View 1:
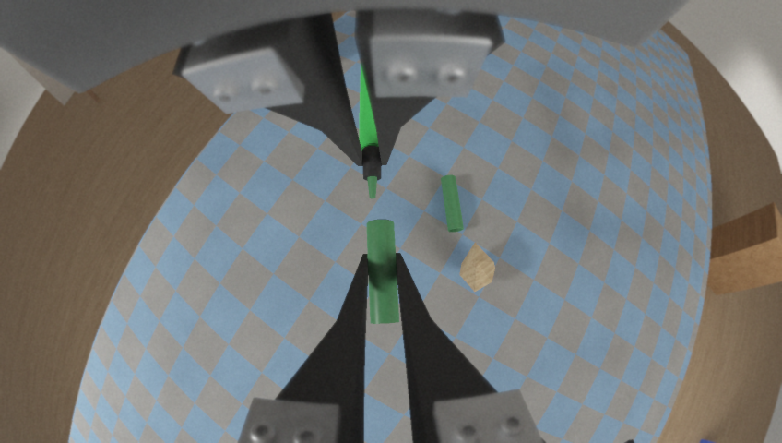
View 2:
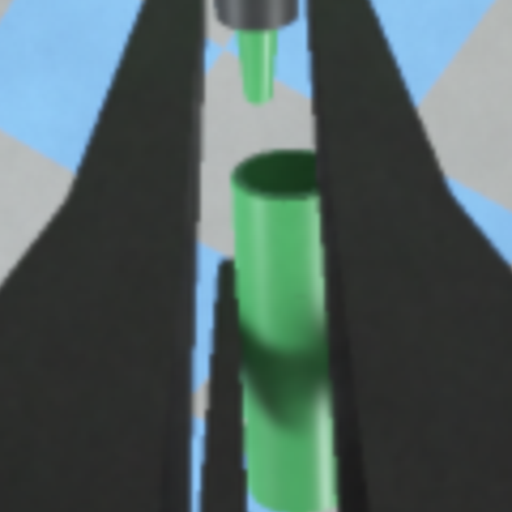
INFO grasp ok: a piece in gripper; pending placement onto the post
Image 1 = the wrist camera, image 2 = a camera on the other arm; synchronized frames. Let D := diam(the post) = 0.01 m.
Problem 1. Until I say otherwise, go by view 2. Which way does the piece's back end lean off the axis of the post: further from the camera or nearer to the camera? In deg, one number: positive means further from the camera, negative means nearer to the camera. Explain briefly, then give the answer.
Leading end at (288, 172)
30 mm back along its center line: (295, 379)
If it were straight, that would be at (290, 368)
The difference has a component of 11.9 px nearer to the camera
At about 4.97 px/mm, that's 11.9 / 4.97 = 2.4 mm
Its back end leans asin(2.4 / 30) = 5° that way, so its leading end points further from the camera
Answer: -5
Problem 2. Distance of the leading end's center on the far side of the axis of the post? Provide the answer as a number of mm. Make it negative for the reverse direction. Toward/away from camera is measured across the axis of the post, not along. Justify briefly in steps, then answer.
View 2: leading end at (288, 172), post at (258, 97)
View 1: leading end at (380, 223), post at (372, 197)
Let g be the gap along the axis, d the offset away from view 2's camera, and s the offset to the right in view 2
s ≈ 3.3 mm
In view 2 it looks 8.8 mm out along the axis: 0.88 g - 0.48 d + 0.01 s = 8.8
In view 1 it looks 12.3 mm out along the axis: 0.96 g + 0.29 d - 0.02 s = 12.3
Solving: g = 11.8 mm, d = 3.4 mm
Answer: 3.4
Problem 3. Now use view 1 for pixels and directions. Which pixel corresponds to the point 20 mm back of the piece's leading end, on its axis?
(382, 263)
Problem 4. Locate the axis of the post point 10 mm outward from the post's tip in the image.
(372, 218)
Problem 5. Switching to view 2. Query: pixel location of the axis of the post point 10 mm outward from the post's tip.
(259, 174)
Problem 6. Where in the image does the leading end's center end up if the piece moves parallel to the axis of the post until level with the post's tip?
(287, 83)
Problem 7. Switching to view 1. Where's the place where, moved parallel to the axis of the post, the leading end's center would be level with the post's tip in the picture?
(379, 199)
